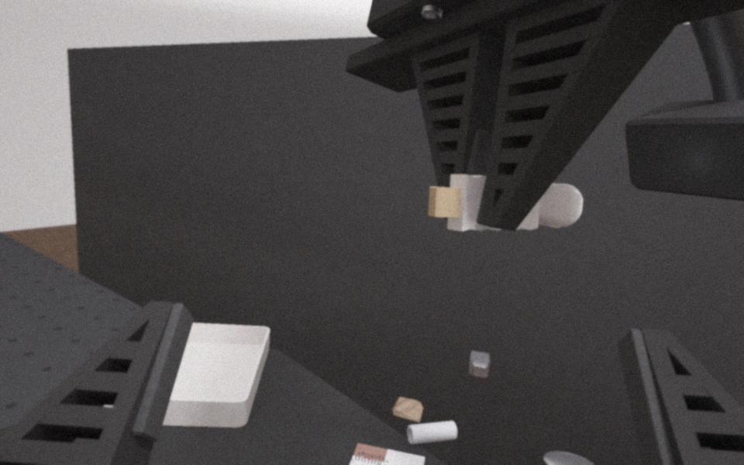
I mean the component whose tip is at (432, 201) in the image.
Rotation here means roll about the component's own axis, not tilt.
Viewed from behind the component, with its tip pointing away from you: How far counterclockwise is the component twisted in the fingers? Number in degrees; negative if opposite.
-0.2
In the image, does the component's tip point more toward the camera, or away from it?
toward
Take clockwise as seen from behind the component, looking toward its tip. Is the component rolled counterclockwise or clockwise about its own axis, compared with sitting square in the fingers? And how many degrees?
clockwise, 0.2°
